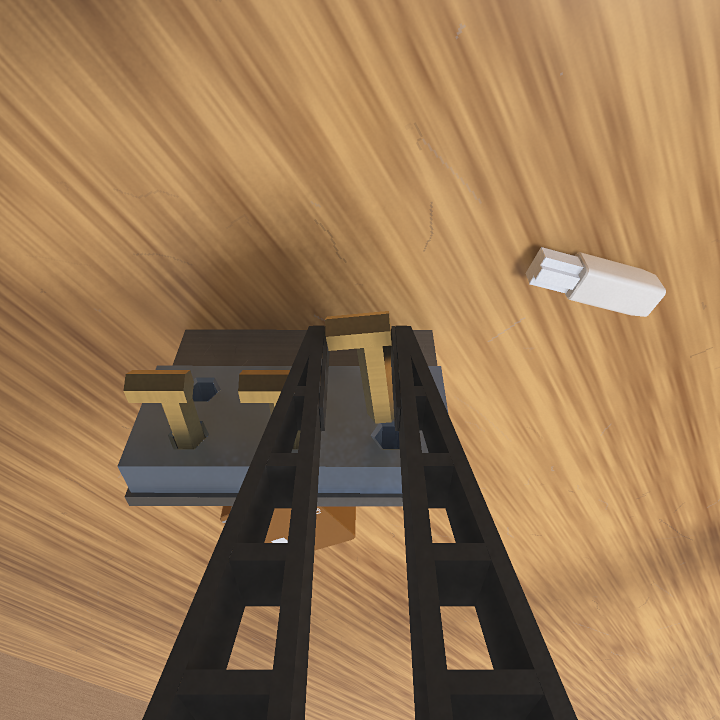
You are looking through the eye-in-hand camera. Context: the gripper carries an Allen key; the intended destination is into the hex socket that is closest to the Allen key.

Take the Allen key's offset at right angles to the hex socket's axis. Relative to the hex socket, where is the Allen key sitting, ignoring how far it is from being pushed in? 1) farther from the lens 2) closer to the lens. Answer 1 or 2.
1
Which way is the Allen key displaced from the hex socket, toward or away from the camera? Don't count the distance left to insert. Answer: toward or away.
away
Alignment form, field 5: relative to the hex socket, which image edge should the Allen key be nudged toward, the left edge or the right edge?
Right edge
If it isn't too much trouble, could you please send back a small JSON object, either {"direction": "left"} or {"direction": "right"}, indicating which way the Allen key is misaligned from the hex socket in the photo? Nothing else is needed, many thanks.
{"direction": "left"}
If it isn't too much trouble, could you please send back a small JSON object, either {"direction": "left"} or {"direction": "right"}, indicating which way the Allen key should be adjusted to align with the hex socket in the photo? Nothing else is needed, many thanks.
{"direction": "right"}
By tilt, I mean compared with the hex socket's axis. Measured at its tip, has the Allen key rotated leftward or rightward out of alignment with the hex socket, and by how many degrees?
Rightward, 7°
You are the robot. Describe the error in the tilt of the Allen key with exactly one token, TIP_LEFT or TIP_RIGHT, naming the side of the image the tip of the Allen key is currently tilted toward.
TIP_RIGHT
